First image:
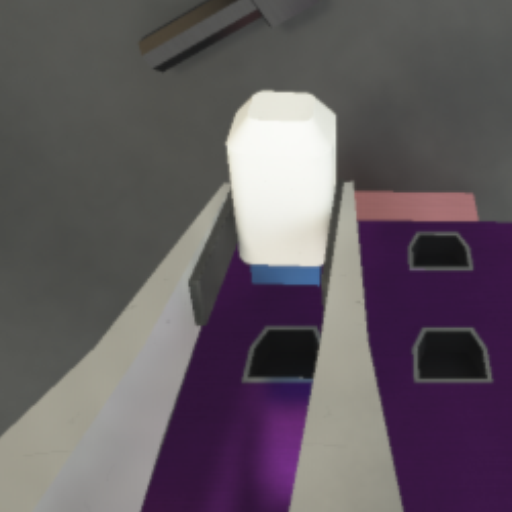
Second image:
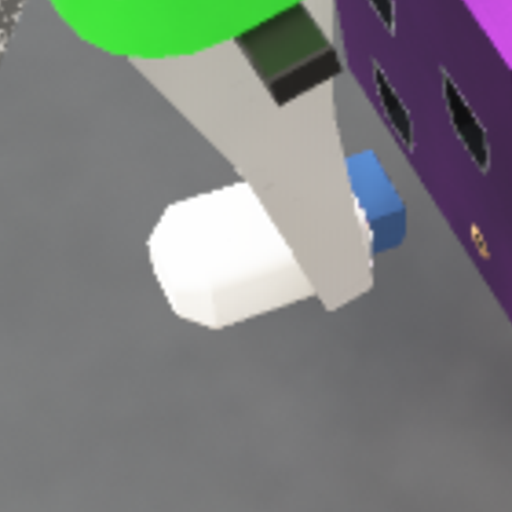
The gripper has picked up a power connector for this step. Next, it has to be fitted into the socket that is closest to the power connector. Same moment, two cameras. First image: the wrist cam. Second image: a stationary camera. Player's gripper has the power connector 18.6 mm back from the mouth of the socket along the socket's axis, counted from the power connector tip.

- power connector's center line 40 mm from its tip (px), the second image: (202, 265)

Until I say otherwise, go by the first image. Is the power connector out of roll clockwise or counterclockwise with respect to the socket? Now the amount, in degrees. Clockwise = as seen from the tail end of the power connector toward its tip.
counterclockwise, 0.1°

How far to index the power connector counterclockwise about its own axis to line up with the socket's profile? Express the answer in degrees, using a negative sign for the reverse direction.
-0.1
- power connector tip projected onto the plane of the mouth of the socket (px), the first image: (293, 315)

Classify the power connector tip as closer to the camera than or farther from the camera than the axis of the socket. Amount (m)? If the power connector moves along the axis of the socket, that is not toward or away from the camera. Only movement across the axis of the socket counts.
farther, 0.0126 m
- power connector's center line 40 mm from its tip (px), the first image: (283, 136)

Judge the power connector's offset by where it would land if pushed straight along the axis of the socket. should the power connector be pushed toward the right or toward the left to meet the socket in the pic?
toward the left

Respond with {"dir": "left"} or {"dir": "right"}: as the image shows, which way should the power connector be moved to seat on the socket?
{"dir": "left"}
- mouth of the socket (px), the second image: (466, 125)
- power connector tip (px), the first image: (290, 262)
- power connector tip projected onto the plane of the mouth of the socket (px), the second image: (470, 165)

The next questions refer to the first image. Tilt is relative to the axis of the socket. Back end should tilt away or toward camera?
away

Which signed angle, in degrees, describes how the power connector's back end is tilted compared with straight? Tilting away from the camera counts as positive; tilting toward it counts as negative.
-6.7°
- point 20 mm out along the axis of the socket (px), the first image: (282, 294)
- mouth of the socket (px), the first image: (287, 353)
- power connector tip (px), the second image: (389, 201)

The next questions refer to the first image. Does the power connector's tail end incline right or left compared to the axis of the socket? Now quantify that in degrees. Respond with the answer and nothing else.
right, 0.8°
